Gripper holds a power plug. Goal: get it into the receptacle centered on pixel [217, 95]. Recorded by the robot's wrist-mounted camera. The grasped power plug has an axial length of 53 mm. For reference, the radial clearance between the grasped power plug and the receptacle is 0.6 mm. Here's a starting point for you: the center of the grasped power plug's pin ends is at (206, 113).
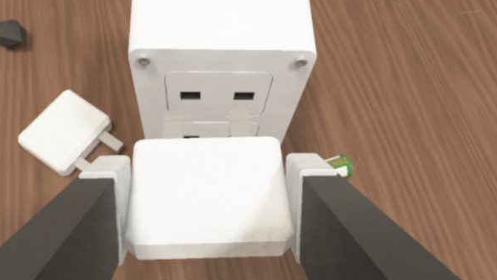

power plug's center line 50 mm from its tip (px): (209, 241)
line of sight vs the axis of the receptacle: 57°
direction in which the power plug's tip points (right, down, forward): [-0.03, -0.78, 0.63]
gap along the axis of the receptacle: 21.4 mm
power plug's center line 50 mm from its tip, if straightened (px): (208, 258)
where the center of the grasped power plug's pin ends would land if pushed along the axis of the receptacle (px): (205, 62)
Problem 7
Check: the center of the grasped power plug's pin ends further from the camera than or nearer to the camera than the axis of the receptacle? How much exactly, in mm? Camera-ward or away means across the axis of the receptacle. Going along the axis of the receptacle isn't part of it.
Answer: nearer, 22.5 mm
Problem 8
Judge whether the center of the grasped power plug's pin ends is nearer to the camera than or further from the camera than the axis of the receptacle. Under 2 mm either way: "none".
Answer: nearer
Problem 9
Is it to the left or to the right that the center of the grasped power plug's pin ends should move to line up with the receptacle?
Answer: right
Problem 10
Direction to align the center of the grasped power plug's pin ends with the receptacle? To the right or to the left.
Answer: right
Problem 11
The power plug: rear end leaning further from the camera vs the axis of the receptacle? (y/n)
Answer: no
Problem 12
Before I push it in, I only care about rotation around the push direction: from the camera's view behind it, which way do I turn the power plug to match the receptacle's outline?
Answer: Clockwise
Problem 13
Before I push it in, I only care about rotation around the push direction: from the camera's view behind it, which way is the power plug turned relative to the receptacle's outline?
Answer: Counterclockwise
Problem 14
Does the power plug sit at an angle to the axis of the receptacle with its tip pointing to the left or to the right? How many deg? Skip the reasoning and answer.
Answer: left, 1°
